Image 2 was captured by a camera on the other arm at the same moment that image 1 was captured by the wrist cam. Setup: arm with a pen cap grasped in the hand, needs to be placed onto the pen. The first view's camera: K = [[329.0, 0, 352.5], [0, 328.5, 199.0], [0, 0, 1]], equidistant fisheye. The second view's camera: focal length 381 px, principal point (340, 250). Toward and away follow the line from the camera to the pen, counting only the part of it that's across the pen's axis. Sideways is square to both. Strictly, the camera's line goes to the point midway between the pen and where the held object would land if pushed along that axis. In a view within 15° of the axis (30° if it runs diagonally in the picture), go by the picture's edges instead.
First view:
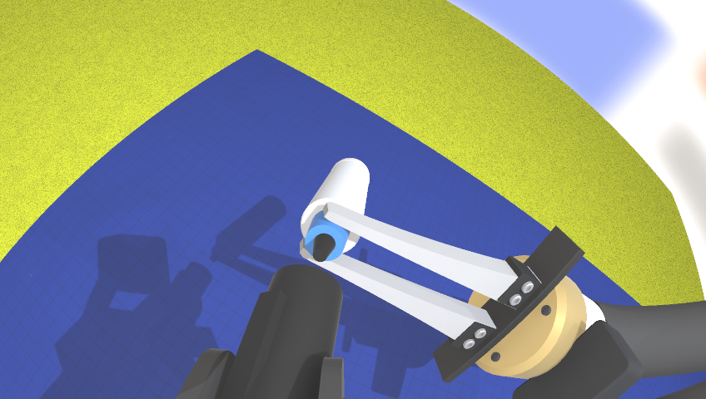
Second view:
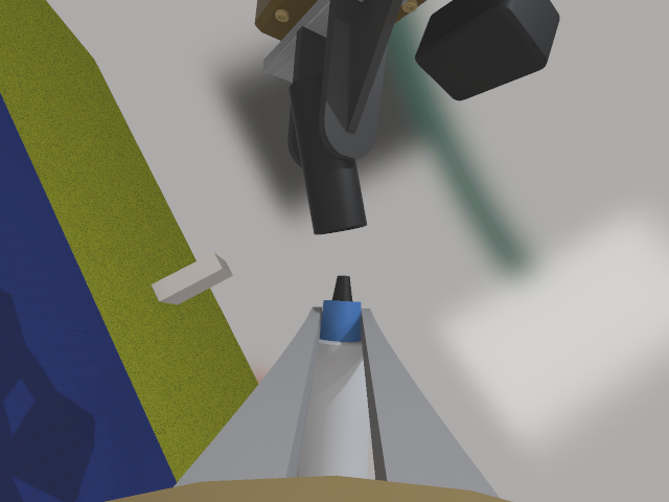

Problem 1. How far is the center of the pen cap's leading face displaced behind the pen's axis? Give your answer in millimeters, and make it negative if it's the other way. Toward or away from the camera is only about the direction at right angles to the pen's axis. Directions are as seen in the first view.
1.9
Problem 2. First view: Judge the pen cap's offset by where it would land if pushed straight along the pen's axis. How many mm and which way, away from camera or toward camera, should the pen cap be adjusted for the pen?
1.9 mm toward the camera.
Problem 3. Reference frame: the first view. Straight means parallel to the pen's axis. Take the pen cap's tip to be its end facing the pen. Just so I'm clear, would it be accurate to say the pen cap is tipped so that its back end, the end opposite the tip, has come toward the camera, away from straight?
No
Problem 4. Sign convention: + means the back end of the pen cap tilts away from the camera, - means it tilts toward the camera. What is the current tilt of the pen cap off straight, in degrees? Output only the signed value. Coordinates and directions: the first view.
+15
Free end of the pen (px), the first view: (319, 255)
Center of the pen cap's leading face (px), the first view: (307, 289)
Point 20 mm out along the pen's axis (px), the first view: (305, 294)
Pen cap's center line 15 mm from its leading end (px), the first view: (293, 338)
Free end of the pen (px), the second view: (343, 275)
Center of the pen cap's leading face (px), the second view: (340, 230)
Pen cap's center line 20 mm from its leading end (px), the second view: (330, 172)
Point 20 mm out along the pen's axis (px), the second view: (346, 217)
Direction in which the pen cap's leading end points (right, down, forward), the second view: [0.17, 0.98, 0.00]
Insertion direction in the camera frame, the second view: [-0.06, 0.99, -0.12]
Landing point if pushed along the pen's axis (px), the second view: (338, 275)
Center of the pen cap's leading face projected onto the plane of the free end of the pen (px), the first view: (317, 261)
